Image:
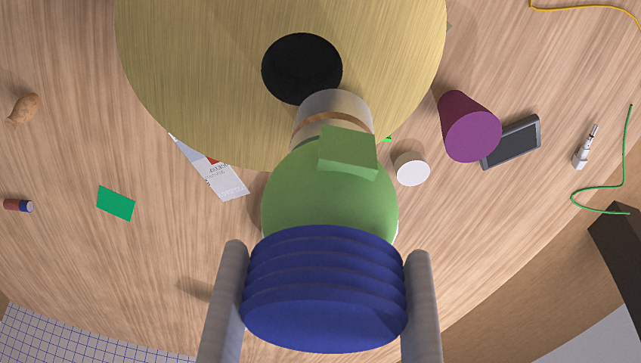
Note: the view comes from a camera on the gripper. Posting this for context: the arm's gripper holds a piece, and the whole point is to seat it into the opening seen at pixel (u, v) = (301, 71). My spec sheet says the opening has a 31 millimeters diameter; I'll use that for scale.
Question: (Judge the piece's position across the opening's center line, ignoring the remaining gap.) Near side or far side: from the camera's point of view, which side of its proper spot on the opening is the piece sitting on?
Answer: Far side

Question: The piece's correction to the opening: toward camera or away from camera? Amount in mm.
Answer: Toward camera, 21.2 mm.

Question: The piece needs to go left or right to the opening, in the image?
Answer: Left

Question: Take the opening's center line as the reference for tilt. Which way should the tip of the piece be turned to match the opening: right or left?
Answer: Left
